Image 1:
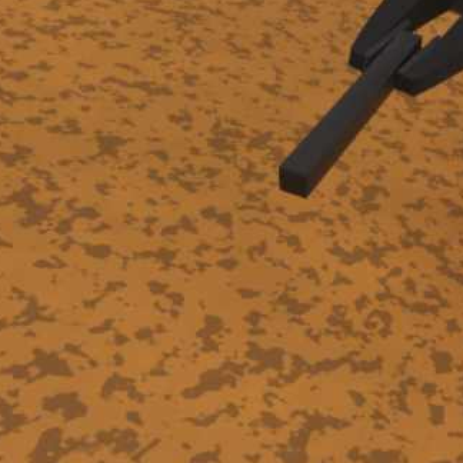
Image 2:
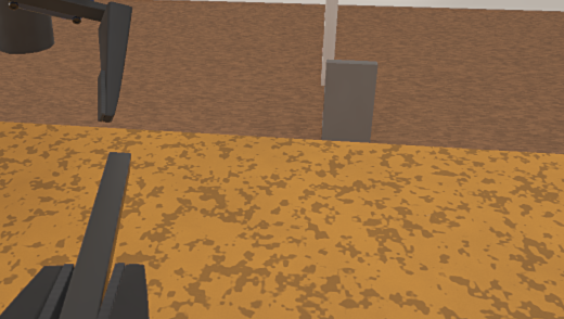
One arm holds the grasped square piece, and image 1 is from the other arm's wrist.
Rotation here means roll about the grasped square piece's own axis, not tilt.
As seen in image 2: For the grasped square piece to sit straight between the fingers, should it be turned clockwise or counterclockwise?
counterclockwise
